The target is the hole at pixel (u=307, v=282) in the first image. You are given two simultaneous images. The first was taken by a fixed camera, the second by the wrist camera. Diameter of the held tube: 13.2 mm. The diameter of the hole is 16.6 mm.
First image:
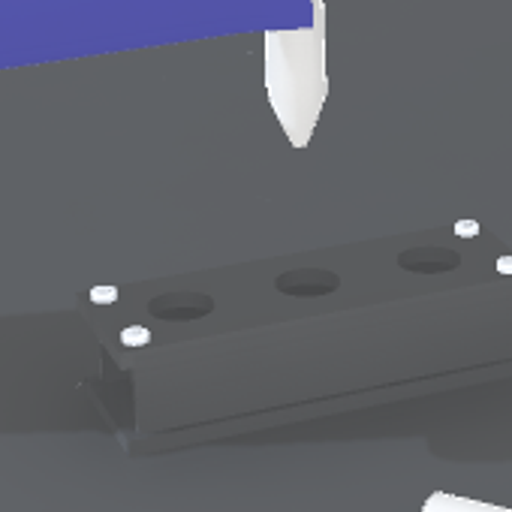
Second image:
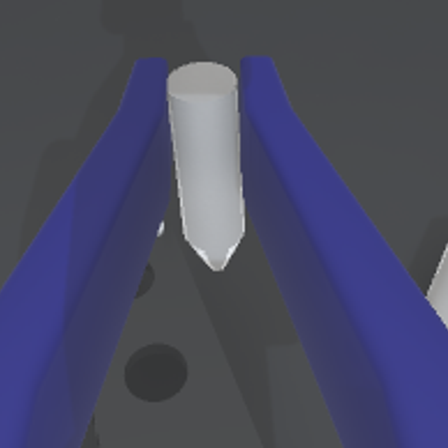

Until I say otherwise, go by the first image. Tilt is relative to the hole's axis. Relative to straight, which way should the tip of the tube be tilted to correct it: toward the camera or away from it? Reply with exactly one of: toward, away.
away
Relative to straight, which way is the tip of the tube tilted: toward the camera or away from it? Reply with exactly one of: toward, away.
toward
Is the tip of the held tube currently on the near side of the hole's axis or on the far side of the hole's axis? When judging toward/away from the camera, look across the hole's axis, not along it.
Near side
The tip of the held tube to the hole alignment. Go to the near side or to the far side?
Far side
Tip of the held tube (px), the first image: (299, 144)
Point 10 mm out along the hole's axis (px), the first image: (306, 244)
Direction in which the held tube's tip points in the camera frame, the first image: [0.00, 0.87, 0.49]
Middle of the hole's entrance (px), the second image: (156, 371)
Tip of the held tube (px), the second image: (217, 265)
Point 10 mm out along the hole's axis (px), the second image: (154, 348)
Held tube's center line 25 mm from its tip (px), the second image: (210, 183)
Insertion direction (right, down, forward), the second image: [0.01, 0.84, 0.54]
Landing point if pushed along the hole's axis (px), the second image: (218, 374)
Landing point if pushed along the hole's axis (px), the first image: (306, 310)
